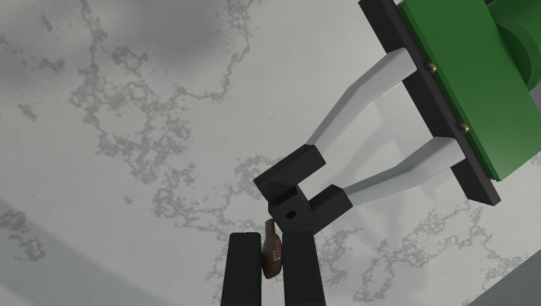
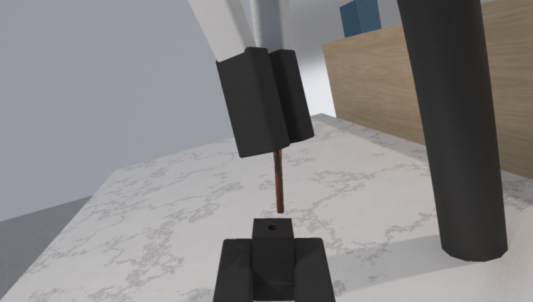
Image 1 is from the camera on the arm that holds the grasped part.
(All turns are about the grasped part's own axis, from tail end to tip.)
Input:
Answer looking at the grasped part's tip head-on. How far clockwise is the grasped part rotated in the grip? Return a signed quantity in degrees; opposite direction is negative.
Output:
+31

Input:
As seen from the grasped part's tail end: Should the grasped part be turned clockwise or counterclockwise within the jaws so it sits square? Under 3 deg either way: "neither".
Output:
Clockwise

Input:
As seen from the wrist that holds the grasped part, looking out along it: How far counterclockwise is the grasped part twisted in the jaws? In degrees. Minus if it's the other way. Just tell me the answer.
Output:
+31
